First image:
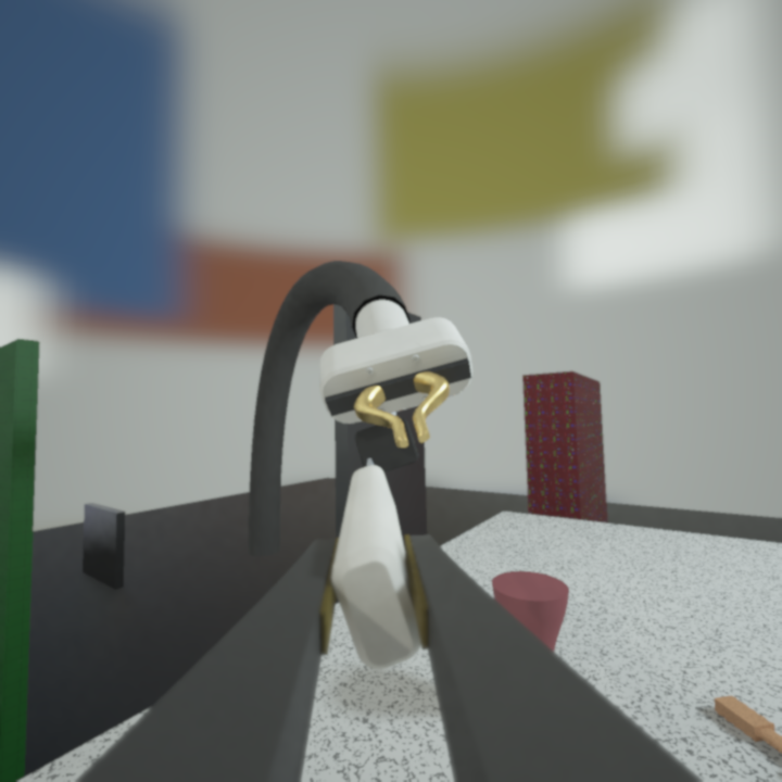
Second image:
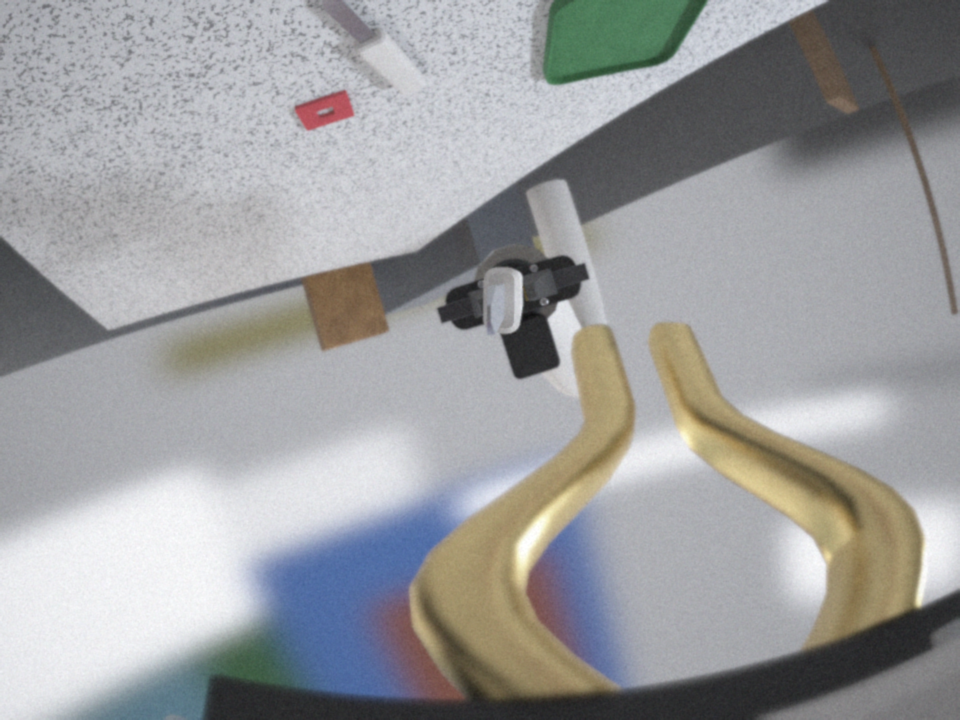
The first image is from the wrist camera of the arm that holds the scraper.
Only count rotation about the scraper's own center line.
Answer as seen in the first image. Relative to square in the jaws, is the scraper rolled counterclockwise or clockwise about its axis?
counterclockwise

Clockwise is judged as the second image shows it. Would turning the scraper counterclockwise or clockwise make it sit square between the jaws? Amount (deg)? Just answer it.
18° counterclockwise

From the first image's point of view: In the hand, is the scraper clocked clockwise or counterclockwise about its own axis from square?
counterclockwise
